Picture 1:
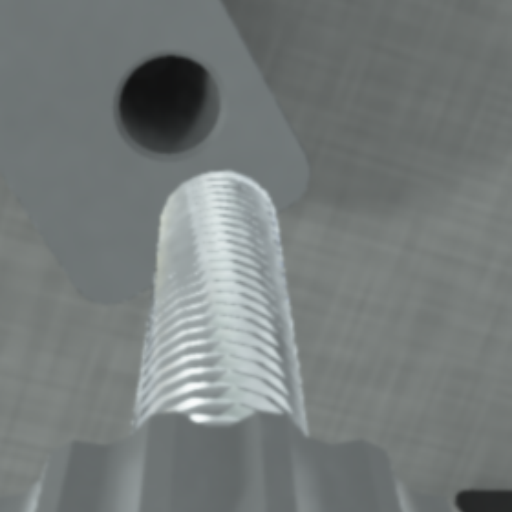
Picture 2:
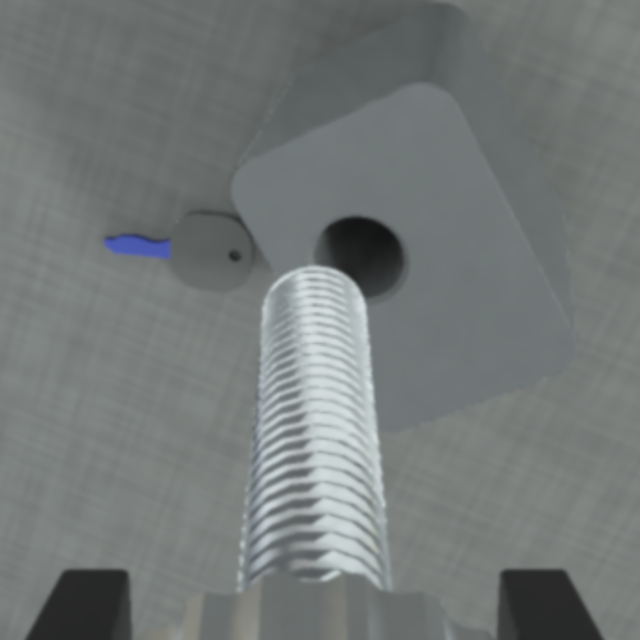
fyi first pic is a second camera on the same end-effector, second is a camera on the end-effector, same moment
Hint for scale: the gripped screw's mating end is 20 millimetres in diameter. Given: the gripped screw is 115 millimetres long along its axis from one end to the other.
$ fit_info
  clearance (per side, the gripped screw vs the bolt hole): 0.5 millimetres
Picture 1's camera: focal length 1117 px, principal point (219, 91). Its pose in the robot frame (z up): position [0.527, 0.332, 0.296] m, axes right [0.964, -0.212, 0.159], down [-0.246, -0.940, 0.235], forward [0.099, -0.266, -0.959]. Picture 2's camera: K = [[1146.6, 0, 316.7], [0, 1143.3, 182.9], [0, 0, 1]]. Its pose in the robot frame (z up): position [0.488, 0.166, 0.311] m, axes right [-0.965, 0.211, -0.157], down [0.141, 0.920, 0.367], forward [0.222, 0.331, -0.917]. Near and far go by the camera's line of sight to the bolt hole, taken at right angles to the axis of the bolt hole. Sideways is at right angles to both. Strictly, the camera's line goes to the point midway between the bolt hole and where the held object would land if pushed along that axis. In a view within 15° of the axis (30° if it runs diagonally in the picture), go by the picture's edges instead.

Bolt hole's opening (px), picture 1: (170, 106)
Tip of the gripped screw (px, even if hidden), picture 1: (219, 224)
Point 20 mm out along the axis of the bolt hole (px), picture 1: (183, 133)
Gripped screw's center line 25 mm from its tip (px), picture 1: (219, 284)
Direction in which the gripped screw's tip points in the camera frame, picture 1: [0.00, -0.24, 0.97]
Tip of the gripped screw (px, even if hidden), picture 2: (314, 309)
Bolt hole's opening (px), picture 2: (358, 260)
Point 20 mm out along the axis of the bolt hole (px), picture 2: (346, 300)
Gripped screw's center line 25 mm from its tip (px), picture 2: (314, 378)
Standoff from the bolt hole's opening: 42.7 mm
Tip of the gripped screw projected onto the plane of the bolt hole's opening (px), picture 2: (344, 220)
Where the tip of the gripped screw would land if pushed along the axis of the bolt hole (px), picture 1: (186, 151)
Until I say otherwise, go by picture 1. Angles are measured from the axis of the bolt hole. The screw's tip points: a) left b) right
b
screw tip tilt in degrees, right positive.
9
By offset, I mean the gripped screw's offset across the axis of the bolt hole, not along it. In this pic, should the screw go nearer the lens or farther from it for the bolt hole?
Nearer
